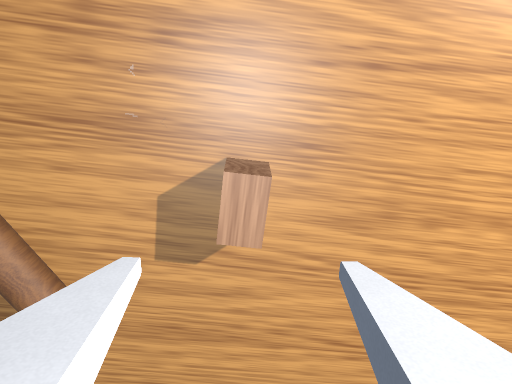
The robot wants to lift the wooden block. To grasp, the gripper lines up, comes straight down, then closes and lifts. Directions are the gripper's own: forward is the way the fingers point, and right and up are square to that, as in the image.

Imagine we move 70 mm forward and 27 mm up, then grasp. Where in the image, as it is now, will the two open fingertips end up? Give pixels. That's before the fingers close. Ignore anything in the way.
(177, 135) and (310, 139)

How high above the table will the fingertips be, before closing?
14 mm

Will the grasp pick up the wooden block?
No.
